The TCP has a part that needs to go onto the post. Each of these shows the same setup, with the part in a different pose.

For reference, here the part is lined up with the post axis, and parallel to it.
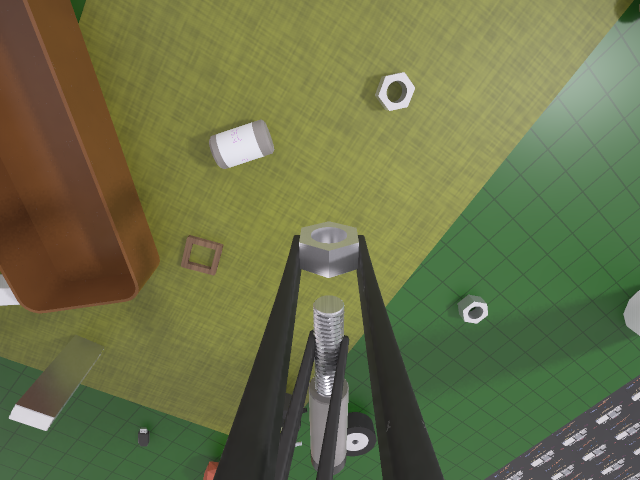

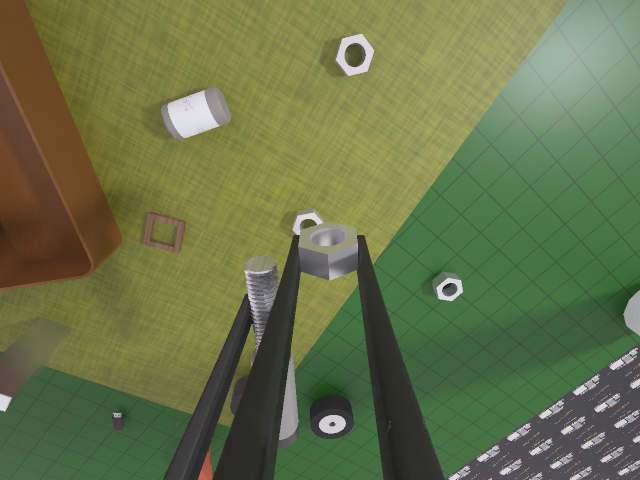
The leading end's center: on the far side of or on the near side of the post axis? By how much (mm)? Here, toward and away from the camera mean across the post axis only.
near side, 4.7 mm

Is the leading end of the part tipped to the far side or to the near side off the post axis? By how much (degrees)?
far side, 2°
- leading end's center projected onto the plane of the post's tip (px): (329, 263)
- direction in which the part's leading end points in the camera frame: [0.07, 0.86, 0.50]
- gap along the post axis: 0.9 mm

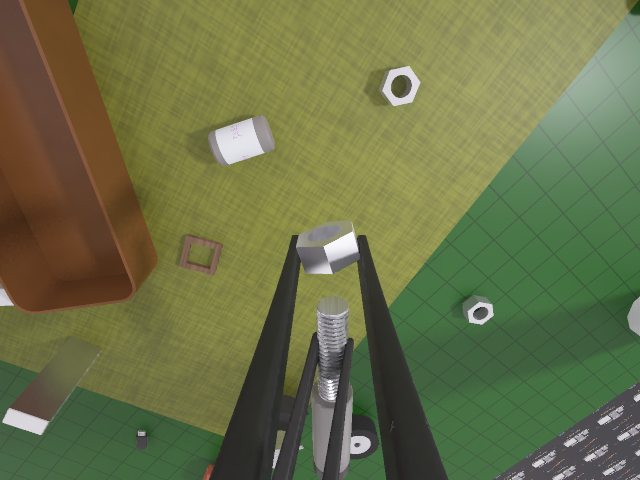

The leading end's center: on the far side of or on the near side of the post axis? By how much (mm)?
far side, 6.3 mm

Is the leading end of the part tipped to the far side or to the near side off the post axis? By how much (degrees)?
near side, 5°
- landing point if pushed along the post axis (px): (332, 297)
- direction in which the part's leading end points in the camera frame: [0.30, 0.88, 0.36]
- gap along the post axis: 21.5 mm

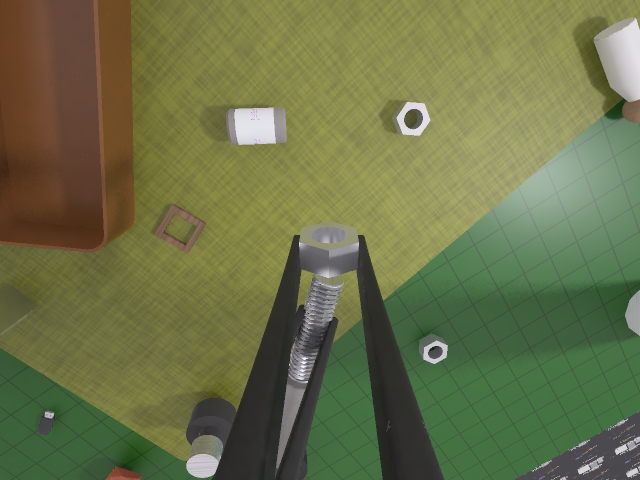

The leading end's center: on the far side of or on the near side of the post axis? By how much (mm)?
near side, 3.0 mm

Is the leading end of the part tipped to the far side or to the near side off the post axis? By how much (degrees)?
far side, 9°
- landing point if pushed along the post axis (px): (323, 279)
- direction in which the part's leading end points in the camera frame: [0.01, 0.89, 0.46]
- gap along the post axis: 9.7 mm

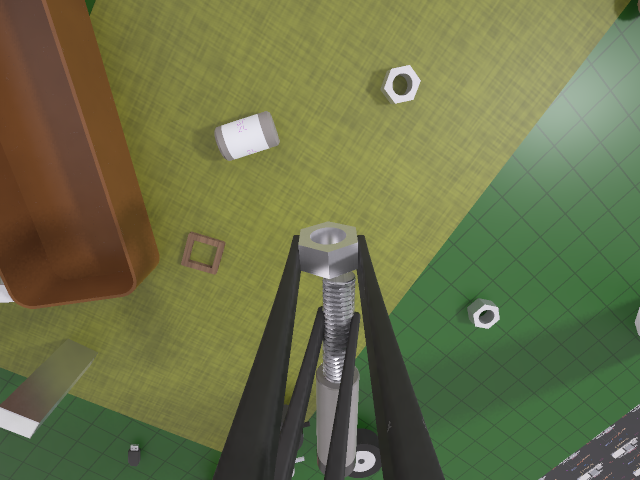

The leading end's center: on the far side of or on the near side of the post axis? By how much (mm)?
far side, 1.7 mm

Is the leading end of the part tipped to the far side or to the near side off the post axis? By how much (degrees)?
far side, 6°
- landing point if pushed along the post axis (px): (329, 273)
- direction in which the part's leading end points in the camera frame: [0.06, 0.88, 0.47]
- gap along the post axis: 6.1 mm

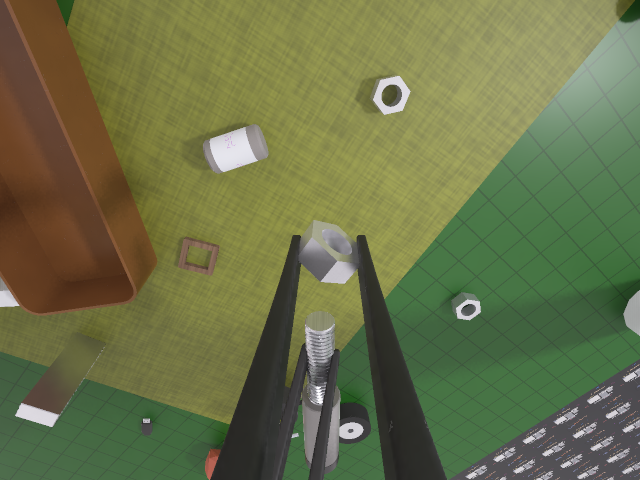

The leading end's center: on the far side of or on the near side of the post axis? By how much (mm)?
far side, 1.9 mm

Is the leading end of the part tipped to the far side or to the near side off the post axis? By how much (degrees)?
far side, 4°
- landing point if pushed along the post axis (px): (321, 318)
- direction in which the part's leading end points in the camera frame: [-0.53, 0.70, 0.47]
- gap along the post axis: 34.8 mm

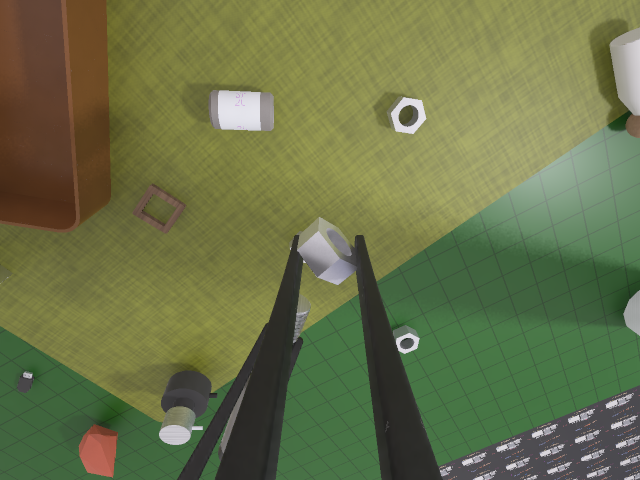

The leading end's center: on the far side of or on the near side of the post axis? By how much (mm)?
far side, 5.9 mm
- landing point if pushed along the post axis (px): (303, 296)
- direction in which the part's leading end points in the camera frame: [-0.70, 0.62, 0.34]
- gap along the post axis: 22.5 mm

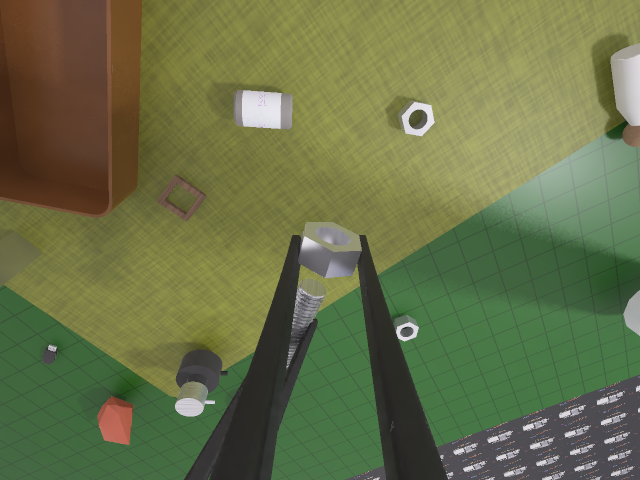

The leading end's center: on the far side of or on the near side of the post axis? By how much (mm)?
near side, 16.6 mm

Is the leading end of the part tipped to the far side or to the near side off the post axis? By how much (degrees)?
near side, 1°
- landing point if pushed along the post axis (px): (304, 304)
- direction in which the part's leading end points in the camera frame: [-0.26, 0.85, 0.45]
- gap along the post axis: 27.9 mm
